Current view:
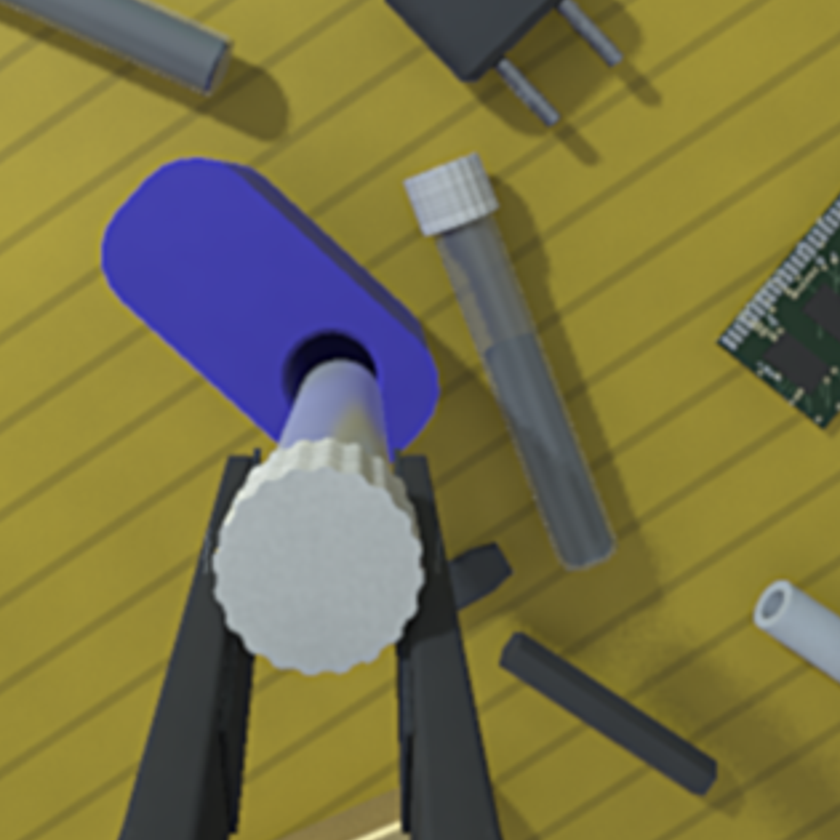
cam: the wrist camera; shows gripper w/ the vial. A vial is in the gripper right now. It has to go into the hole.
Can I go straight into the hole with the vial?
No. Tilt the vial's back end 3 degrees down in the image, pivoting on its tip. Shift the vial 2 mm left. Then slide it straight in.

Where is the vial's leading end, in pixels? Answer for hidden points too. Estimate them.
(340, 401)

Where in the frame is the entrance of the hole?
(332, 378)

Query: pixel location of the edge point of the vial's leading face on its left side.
(303, 401)

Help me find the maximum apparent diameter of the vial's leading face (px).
74 px

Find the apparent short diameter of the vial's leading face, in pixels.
73 px

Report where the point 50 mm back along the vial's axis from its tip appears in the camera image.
(332, 461)

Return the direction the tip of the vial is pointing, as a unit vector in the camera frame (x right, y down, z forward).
[0.00, -0.02, 1.00]

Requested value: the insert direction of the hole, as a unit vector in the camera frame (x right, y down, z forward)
[0.01, -0.07, 1.00]

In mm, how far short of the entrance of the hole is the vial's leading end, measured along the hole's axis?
Unclear when looking along the axis: about 15 to 36 mm. A side view would help.

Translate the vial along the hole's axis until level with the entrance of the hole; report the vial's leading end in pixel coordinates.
(343, 383)
